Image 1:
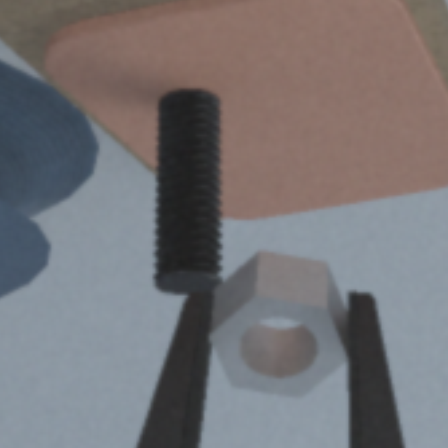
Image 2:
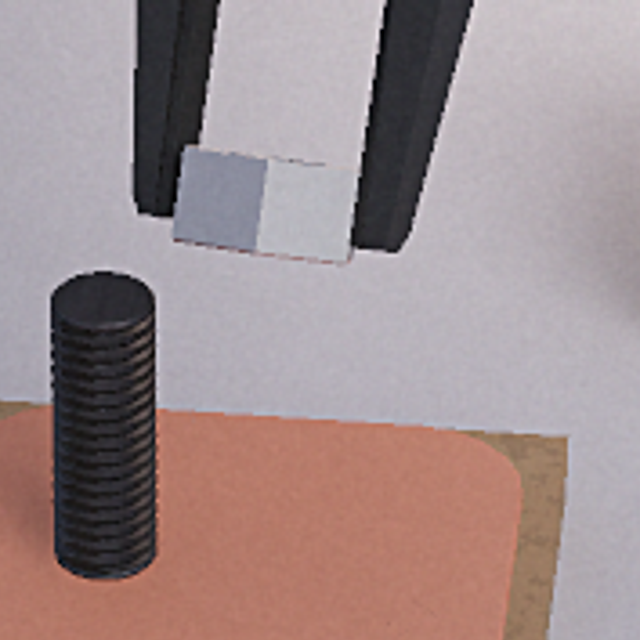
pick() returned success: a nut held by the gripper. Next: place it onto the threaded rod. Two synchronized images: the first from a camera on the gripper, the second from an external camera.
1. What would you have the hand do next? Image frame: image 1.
Tilt the nut's back end 5° right and 30° away from the camera, pivoting on its leading end. Move the nut 12.8 mm left and 6.8 mm away from the camera. Then slide it straight on.
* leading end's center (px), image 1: (281, 299)
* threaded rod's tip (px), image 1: (188, 285)
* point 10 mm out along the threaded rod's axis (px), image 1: (187, 359)
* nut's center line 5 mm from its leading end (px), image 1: (279, 327)
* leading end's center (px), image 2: (262, 252)
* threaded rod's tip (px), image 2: (102, 297)
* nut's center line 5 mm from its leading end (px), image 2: (270, 197)
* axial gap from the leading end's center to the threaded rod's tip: 4.6 mm
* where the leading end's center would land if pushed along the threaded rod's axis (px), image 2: (261, 295)
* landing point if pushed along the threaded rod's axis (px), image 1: (279, 265)
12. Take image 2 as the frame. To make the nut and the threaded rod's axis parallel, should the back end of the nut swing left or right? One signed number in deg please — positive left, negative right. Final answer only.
8
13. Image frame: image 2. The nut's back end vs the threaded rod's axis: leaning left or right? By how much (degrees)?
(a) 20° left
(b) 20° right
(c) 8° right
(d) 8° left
c
